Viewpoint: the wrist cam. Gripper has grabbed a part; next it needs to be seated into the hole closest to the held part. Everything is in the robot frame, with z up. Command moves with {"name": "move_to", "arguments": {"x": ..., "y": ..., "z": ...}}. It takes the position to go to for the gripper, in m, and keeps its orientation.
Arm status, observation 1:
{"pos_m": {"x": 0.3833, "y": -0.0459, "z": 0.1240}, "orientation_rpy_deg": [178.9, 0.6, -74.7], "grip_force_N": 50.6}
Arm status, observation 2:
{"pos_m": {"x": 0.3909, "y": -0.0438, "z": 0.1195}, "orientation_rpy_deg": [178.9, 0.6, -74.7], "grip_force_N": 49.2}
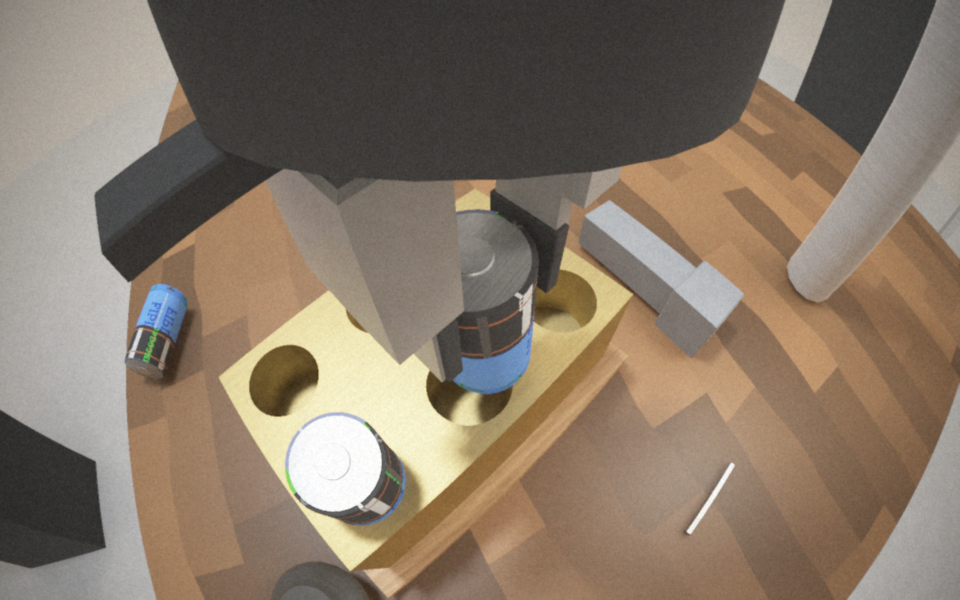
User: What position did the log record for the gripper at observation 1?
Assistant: {"x": 0.3833, "y": -0.0459, "z": 0.1240}

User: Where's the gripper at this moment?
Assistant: {"x": 0.3909, "y": -0.0438, "z": 0.1195}
